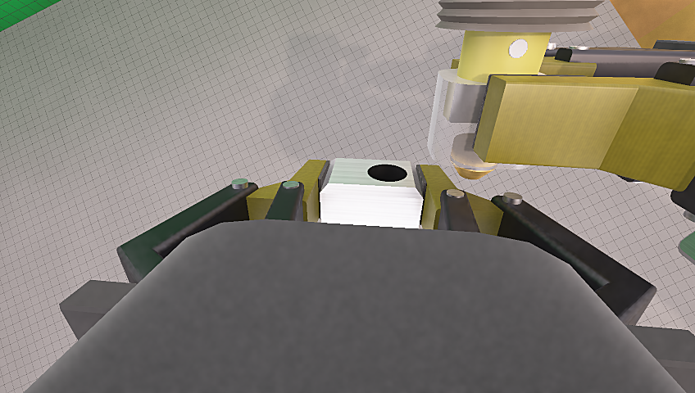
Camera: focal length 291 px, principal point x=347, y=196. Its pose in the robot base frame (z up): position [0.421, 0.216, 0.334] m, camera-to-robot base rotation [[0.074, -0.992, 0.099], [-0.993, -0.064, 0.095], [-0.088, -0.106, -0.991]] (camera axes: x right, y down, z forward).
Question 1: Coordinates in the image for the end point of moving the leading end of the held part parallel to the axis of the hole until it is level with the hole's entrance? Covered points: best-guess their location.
x=463, y=201
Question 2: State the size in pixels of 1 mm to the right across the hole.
2.9
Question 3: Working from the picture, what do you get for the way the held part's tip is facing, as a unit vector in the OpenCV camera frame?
[0.01, 0.83, 0.55]
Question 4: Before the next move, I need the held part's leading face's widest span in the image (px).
24 px
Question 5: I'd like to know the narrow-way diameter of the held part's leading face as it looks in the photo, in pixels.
10 px
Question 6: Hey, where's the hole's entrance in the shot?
x=387, y=172
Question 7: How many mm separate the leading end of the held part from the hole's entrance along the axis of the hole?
9 mm
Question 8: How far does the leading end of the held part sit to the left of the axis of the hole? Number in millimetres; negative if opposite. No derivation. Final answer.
-25
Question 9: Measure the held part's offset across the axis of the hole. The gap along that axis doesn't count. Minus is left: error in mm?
25 mm
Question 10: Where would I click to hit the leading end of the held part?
x=469, y=174
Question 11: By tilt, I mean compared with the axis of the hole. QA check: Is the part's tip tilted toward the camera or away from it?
The tip is tilted 3° away from the camera.
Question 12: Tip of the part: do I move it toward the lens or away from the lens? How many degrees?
Toward the lens, 3°
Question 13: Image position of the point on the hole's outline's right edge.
x=407, y=175
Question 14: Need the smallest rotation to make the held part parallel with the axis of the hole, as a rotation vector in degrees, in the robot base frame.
[0, 3, 0]
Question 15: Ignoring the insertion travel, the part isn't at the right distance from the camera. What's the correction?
Move it farther from the camera.
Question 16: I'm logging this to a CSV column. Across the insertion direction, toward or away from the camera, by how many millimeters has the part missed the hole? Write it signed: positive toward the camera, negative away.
12
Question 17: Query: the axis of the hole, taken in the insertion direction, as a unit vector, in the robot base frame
[-0.80, 0.00, -0.60]
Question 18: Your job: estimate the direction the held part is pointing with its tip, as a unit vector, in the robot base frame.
[-0.77, -0.01, -0.63]
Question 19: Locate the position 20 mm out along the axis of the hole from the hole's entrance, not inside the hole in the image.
x=392, y=114
